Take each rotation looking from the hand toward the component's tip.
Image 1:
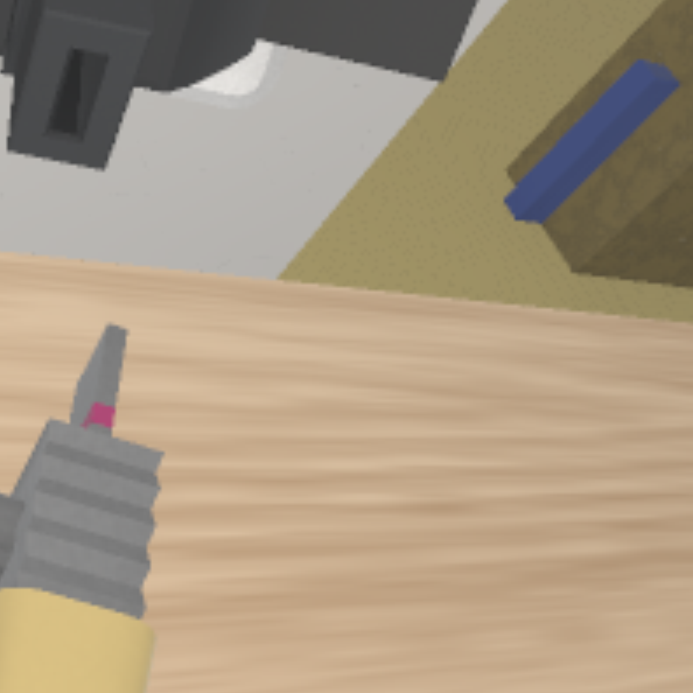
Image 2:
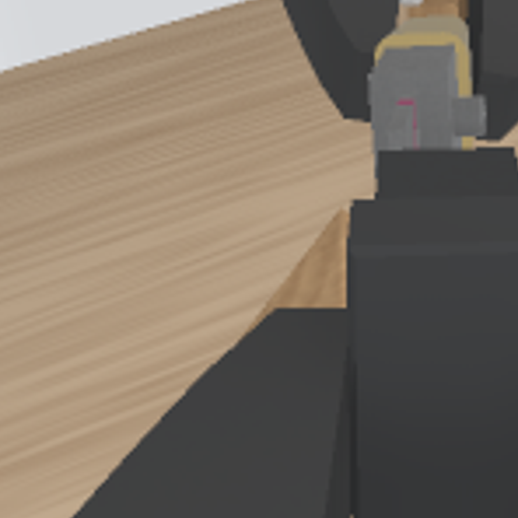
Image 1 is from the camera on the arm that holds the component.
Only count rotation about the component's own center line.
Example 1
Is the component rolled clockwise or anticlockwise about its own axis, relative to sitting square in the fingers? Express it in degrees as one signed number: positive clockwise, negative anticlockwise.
13.9
